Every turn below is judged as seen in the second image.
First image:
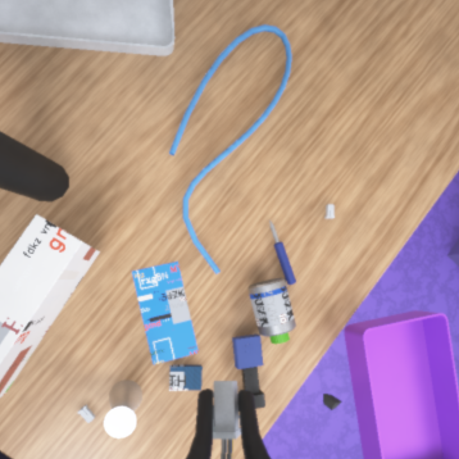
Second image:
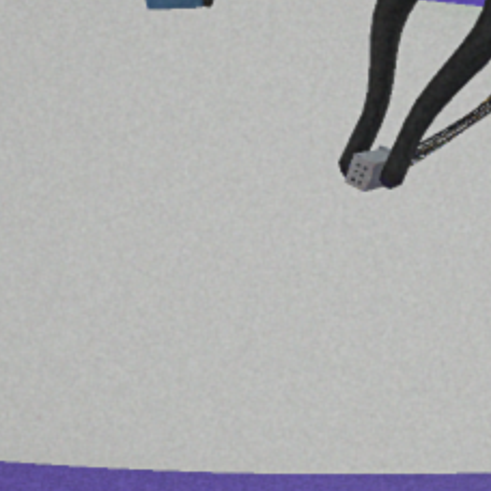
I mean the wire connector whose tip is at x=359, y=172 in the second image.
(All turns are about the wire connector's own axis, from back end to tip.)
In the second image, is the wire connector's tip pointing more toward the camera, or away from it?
toward
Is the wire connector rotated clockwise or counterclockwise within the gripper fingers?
clockwise
